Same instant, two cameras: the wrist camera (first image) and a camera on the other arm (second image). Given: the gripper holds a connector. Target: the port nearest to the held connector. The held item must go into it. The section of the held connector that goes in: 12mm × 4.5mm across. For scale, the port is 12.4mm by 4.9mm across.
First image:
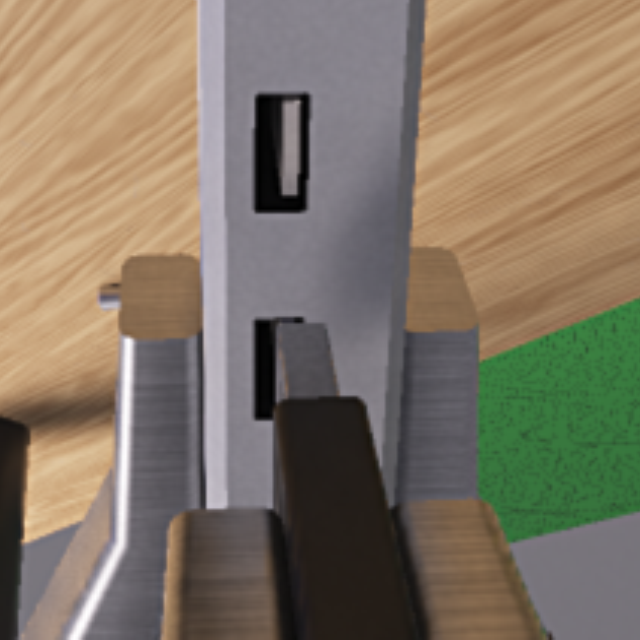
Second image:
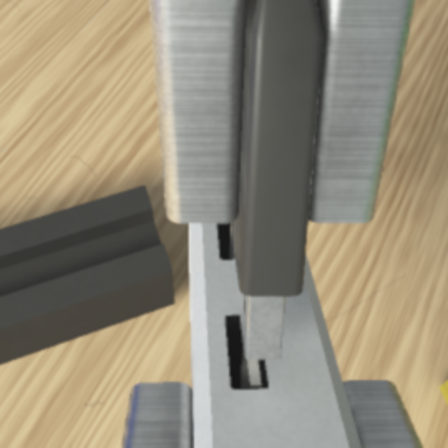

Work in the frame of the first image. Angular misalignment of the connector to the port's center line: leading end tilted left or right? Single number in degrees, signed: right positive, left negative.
-1
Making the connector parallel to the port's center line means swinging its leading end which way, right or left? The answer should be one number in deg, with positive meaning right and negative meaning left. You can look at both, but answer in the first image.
1
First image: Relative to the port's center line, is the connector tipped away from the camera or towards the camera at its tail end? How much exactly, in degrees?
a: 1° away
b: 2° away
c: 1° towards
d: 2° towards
d
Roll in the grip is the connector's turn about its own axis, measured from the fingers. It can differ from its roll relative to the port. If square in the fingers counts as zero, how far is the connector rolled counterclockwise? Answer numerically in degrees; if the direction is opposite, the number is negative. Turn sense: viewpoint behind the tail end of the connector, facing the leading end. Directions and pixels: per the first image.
0
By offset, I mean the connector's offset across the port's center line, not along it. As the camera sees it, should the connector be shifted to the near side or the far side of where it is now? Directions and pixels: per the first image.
the far side
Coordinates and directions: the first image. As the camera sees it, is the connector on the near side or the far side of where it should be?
the near side
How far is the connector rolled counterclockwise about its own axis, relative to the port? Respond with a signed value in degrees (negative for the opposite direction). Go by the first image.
0
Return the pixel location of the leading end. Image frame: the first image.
[299, 374]
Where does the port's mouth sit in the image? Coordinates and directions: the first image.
[278, 369]
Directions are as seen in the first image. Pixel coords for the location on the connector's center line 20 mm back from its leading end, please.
[331, 567]
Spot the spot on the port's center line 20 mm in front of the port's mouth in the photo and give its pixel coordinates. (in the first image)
[302, 561]
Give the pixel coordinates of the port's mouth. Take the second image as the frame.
[245, 349]
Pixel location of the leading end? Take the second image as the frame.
[257, 325]
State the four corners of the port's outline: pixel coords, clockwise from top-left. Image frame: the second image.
[224, 314], [258, 314], [269, 389], [230, 389]
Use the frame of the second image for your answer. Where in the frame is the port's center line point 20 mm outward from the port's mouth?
[251, 222]
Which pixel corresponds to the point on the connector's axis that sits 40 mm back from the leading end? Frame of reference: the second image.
[273, 43]
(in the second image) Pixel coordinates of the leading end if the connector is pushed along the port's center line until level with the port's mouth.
[257, 339]
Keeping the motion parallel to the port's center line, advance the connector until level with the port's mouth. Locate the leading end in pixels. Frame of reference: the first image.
[297, 354]
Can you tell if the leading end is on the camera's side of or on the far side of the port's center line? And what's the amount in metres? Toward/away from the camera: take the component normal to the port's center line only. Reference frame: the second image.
Far side, 0.0019 m
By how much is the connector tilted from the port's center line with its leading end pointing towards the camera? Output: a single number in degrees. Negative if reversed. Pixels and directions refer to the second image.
2
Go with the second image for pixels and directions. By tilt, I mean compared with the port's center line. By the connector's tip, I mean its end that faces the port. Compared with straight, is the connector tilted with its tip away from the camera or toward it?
It's tilted with its tip toward the camera.
